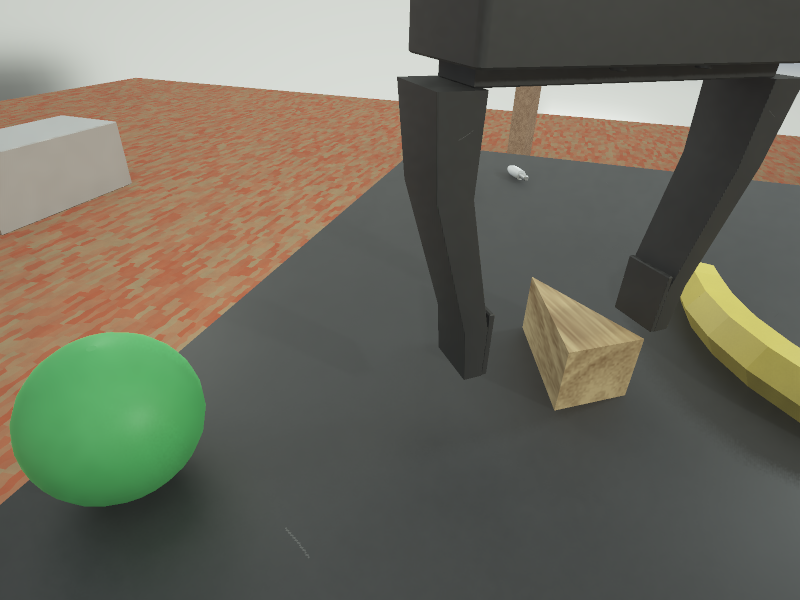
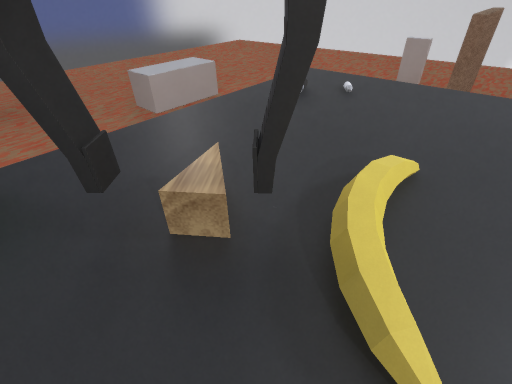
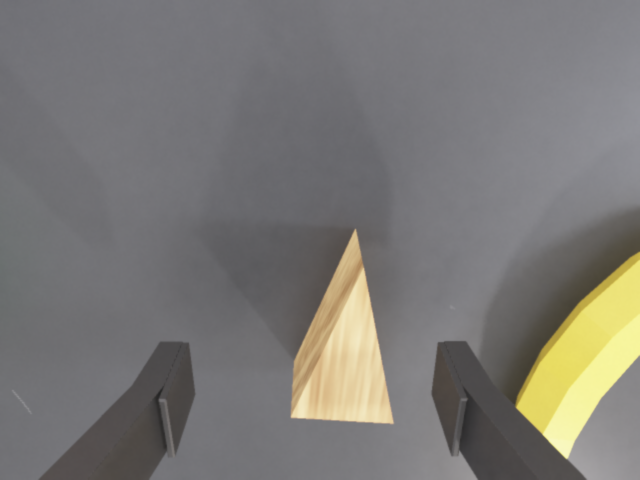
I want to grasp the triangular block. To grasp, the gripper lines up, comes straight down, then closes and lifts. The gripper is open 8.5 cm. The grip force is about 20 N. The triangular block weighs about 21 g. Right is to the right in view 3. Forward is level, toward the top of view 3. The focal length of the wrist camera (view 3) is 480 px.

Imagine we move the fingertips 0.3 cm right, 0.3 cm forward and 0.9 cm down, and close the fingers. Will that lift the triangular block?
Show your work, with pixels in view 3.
Open fingertips: [204, 346] and [436, 345]
Their height above the table: 1.7 cm
Way in: clear.
The fingers overlap it by 1.4 cm from their tips.
Width at the pads: 3.1 cm
Once gripped, the pads press on it about 15° from head-on.
Weight: about 21 g
Center of mass: [345, 346], 0.1 cm horizontally from the middle of where it's gripped
The pads can hold that.
Answer: Yes

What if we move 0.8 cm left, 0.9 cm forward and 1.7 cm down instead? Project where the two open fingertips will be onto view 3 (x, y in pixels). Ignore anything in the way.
[177, 320] and [404, 320]

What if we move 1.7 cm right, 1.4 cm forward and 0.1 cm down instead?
[240, 332] and [487, 332]

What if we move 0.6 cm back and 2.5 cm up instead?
[175, 436] and [450, 435]

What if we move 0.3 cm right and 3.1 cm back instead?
[208, 434] and [433, 433]

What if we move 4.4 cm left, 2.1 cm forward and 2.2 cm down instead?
[82, 287] and [310, 287]
